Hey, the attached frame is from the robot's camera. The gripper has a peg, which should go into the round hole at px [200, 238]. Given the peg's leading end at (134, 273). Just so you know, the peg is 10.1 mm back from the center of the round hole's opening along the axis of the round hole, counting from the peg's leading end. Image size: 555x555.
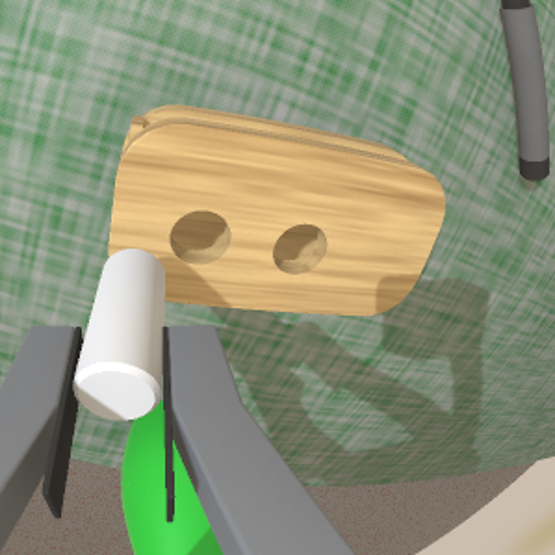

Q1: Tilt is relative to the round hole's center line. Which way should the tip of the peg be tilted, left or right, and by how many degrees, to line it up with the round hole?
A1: Left, 2 degrees

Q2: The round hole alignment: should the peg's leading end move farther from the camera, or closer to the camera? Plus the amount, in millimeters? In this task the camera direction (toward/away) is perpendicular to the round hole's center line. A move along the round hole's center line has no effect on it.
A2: 3.0 mm closer

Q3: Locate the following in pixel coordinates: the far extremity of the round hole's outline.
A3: (201, 264)

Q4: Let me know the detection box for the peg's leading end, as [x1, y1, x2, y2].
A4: [107, 250, 161, 295]

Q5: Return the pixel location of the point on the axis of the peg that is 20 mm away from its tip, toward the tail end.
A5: (126, 325)

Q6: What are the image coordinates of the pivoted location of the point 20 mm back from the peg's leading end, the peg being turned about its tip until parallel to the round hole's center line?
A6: (130, 327)

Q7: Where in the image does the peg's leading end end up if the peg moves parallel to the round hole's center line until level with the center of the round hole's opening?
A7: (135, 252)
